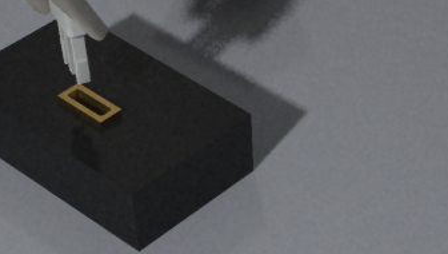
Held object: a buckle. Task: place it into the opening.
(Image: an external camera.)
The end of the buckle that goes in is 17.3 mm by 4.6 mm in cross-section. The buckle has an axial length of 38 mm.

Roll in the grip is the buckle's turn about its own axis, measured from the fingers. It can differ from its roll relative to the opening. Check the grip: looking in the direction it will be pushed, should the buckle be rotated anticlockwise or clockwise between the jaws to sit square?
It should be rotated anticlockwise between the jaws.

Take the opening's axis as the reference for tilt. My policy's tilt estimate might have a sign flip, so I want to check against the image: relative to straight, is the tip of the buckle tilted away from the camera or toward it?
The tip is tilted toward the camera.

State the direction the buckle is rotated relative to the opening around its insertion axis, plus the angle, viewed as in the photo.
clockwise, 22°

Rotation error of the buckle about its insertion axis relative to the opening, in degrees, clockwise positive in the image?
+22

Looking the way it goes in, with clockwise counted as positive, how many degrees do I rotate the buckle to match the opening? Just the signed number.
-22

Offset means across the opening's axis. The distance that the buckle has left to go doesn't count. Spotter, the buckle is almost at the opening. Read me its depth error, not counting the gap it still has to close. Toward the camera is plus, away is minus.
-1 mm

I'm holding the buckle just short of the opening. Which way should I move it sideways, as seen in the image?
Right.

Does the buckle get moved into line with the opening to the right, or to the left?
right

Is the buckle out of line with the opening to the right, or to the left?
left
